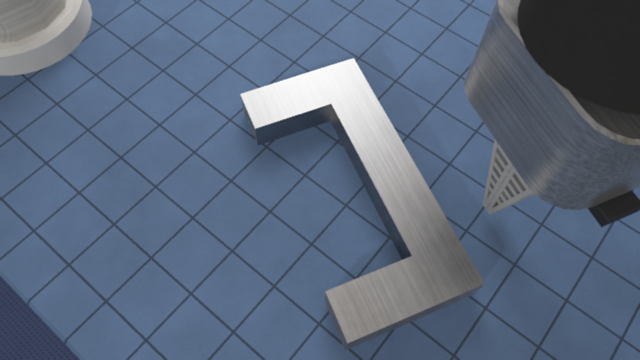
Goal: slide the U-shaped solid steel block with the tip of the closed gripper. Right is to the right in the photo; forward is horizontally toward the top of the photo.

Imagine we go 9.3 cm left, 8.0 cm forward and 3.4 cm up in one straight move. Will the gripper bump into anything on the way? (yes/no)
no
